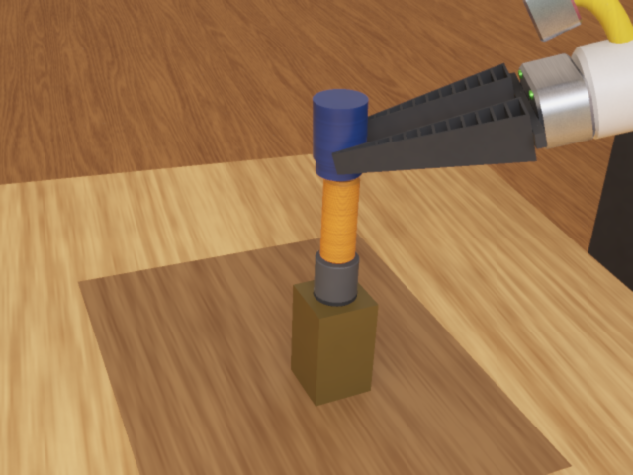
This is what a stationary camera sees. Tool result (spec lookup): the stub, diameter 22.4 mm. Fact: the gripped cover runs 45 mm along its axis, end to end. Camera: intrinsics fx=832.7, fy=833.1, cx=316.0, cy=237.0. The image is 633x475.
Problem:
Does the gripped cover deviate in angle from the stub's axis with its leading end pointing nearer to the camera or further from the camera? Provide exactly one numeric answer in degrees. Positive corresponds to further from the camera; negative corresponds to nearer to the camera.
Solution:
0.4

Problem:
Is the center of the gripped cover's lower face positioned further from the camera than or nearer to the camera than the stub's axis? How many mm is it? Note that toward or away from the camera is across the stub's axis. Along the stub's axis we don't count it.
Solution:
nearer, 5 mm

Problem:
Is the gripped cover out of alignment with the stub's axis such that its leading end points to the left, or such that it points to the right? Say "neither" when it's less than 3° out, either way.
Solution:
neither

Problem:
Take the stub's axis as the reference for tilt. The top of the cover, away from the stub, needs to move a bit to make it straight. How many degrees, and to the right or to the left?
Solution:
2.0° to the right
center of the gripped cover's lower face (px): x=339, y=170
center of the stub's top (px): x=342, y=175
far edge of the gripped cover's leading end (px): x=339, y=160
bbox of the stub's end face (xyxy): [327, 169, 357, 182]
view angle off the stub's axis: 64.4°
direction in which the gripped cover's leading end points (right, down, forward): [0.00, 0.86, 0.50]
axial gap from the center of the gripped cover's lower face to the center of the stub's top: 5 mm
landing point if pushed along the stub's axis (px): x=338, y=179
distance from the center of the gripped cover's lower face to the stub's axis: 5 mm
